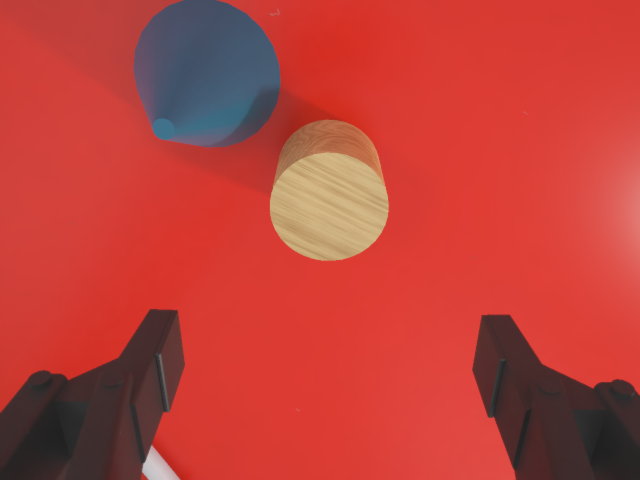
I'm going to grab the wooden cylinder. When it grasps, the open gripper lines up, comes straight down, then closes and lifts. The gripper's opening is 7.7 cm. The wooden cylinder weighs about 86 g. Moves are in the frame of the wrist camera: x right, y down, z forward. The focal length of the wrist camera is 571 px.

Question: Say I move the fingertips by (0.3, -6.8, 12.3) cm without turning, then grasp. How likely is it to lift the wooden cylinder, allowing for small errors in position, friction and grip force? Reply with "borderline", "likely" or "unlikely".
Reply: borderline

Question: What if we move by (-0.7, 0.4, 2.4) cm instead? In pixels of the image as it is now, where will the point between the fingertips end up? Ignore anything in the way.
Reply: (305, 340)

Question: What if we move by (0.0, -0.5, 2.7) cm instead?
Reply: (327, 307)

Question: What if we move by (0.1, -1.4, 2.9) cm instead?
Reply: (332, 278)

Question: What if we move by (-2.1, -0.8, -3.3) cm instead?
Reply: (228, 332)

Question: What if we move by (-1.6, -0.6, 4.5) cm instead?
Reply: (281, 299)

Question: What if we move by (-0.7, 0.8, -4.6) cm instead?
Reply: (293, 427)

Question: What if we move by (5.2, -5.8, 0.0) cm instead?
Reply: (529, 117)
